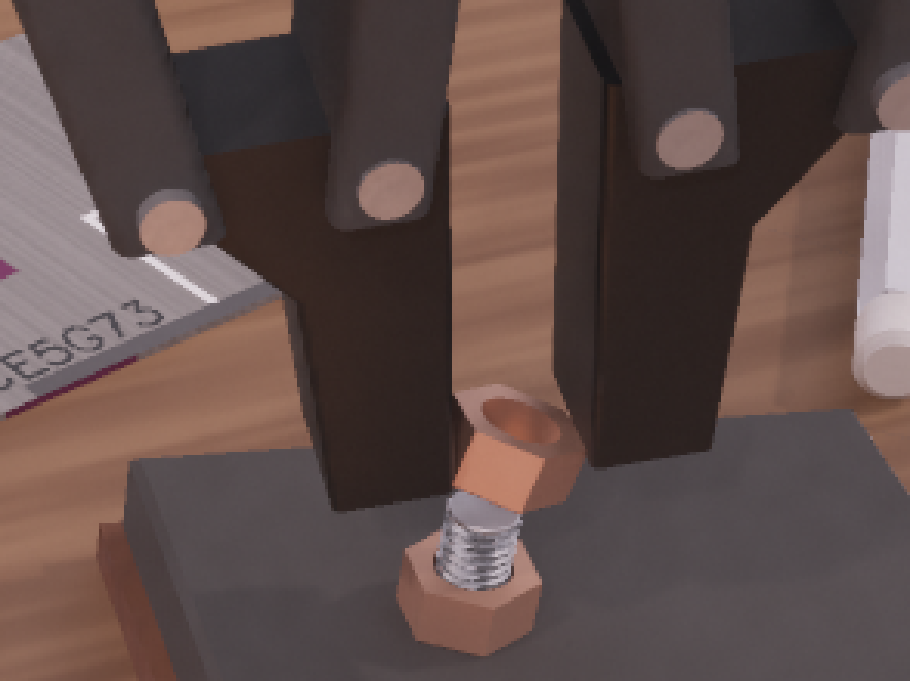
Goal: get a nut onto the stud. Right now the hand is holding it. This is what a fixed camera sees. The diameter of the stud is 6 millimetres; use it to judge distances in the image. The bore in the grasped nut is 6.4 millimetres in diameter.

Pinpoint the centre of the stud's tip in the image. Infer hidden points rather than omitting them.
(484, 508)
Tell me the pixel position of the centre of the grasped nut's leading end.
(496, 477)
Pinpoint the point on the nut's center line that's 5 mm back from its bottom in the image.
(520, 421)
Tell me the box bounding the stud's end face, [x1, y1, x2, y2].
[447, 486, 521, 530]
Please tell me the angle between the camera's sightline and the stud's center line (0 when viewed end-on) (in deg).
54.7°
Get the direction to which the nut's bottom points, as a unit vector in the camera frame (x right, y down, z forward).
[-0.26, 0.77, 0.58]
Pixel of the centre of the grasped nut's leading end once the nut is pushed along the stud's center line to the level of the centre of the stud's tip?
(489, 511)
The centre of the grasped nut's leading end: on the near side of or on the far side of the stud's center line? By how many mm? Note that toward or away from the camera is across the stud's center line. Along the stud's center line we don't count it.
Near side, 0.4 mm
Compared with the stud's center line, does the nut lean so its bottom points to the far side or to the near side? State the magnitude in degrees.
Near side, 8.8°
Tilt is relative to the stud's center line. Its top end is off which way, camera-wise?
Away from the camera.
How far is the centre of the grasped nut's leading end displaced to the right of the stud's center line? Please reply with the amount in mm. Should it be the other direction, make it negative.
0.4
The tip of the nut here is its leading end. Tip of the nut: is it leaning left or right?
Left.
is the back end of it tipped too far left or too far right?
right
